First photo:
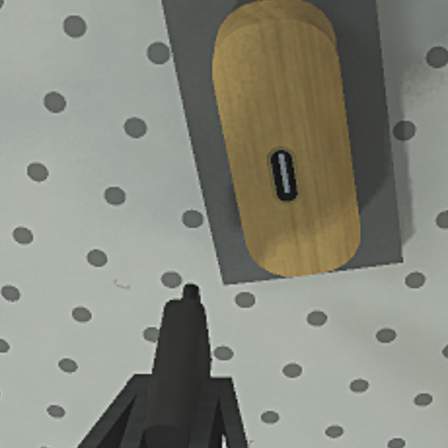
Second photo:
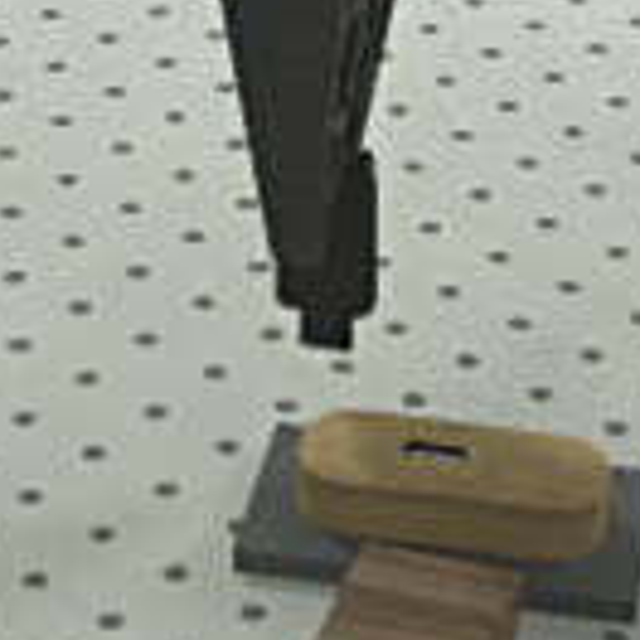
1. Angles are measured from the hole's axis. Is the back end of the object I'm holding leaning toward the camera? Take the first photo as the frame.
No.
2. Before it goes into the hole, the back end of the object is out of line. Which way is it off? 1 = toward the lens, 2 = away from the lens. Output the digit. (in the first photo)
2
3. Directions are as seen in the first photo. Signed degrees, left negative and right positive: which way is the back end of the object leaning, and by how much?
-2°
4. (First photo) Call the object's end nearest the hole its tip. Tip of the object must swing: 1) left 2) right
1
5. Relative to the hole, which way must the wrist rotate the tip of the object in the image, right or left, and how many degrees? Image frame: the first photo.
Left, 2 degrees
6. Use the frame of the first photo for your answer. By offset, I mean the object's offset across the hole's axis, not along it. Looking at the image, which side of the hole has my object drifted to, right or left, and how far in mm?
Left, 12.7 mm
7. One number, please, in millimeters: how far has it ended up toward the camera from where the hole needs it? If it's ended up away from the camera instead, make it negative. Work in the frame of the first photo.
-22.1 mm
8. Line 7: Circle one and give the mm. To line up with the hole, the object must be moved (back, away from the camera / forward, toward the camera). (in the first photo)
Forward, toward the camera, 22.1 mm
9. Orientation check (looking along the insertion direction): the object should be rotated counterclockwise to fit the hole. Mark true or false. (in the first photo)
True
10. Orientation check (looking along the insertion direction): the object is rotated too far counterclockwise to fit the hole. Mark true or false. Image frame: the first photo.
False
